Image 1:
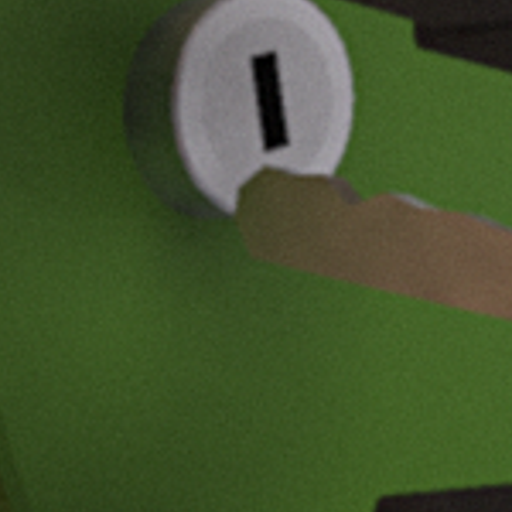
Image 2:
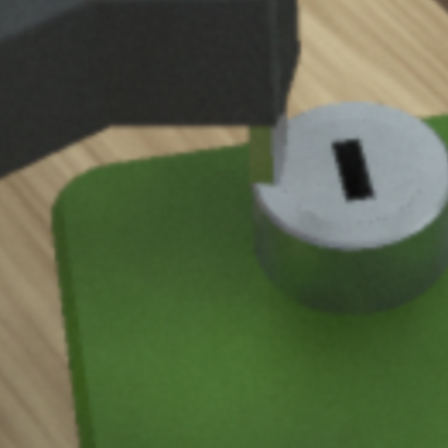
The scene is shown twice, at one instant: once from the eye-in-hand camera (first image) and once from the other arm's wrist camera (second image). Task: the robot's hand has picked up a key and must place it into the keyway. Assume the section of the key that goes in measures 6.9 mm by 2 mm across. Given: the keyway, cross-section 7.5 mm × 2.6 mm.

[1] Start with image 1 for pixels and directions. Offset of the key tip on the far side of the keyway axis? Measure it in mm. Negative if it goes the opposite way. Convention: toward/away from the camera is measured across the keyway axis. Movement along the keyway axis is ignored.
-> -6.7

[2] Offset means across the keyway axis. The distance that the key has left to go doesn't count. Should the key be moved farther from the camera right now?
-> Yes

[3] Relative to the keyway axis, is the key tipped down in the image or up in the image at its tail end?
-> down

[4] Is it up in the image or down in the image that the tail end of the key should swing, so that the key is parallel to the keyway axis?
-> up

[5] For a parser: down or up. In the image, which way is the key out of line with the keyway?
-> down

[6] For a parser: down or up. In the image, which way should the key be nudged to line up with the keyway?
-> up

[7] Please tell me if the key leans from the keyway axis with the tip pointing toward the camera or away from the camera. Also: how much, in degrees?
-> toward, 1°

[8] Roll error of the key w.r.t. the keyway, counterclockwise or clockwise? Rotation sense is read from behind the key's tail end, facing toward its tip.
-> clockwise

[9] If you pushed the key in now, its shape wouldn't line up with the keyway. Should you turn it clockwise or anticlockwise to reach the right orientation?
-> Turn it anticlockwise.
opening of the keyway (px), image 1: [269, 101]
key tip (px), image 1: [246, 204]
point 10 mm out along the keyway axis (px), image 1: [341, 96]
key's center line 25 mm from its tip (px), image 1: [478, 249]
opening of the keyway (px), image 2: [352, 170]
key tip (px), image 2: [270, 174]
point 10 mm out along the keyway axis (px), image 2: [351, 90]
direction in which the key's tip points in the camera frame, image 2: [-0.02, 0.72, 0.69]
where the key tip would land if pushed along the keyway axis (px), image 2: [273, 230]
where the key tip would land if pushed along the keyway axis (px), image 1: [199, 203]

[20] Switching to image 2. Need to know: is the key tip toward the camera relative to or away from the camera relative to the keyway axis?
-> toward
